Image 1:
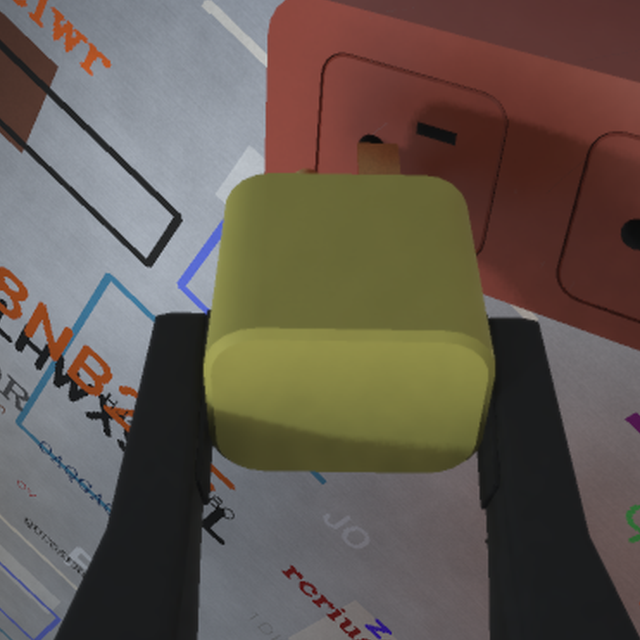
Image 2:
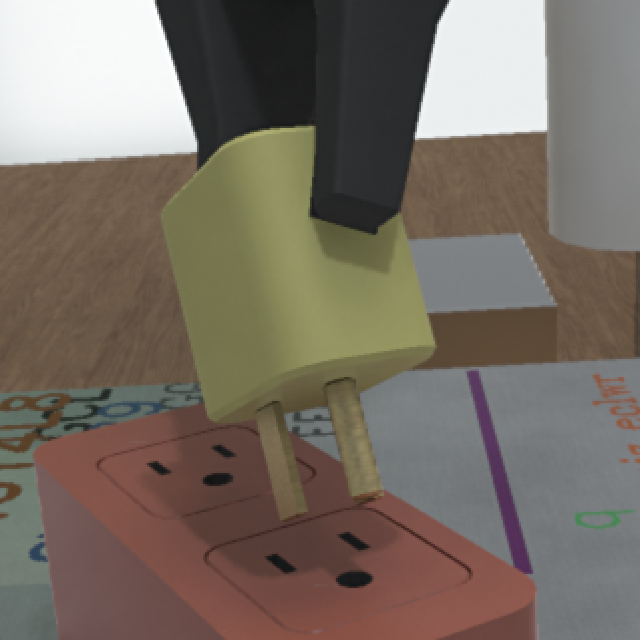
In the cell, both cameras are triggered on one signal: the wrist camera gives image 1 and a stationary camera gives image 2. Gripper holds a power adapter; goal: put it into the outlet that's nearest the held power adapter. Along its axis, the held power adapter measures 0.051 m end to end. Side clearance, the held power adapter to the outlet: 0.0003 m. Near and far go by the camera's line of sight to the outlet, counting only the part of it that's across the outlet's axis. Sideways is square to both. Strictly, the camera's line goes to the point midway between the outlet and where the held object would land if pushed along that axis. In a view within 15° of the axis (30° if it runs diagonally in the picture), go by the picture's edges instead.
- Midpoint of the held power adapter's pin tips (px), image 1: x=343, y=179
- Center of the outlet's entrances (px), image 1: x=403, y=159
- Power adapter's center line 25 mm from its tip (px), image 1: x=345, y=278
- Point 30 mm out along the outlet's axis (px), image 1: x=315, y=242
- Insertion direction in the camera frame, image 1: [0.49, -0.54, 0.69]
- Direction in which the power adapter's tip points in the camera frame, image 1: [0.01, -0.69, 0.73]
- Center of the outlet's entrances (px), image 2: x=334, y=564
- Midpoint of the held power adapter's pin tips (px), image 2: x=348, y=504
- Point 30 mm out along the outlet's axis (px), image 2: x=321, y=373
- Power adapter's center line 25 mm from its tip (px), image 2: x=306, y=336
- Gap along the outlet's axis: 11.6 mm
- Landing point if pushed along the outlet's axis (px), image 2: x=353, y=577
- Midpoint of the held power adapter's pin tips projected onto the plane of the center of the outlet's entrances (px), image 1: x=375, y=151
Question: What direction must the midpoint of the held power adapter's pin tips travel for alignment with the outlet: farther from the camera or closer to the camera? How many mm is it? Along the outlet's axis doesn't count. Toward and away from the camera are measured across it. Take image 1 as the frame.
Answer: 3.2 mm closer
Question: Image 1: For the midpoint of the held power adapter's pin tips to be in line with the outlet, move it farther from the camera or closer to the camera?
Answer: Closer
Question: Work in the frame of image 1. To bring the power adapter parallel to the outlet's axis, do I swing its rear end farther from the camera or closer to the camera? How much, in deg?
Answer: 15 deg farther
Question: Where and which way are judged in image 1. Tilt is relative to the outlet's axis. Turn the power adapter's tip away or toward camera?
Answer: toward
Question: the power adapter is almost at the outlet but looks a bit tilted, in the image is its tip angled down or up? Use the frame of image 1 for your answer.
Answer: its tip is angled up.
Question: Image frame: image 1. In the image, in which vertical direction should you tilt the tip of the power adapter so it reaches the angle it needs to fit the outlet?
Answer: Down
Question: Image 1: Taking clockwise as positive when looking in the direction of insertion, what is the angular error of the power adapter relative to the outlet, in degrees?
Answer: -2°
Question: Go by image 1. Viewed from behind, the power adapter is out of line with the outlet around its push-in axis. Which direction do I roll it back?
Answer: Clockwise
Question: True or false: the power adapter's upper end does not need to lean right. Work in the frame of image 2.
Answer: false
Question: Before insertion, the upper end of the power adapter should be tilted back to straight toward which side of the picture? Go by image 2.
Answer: Right
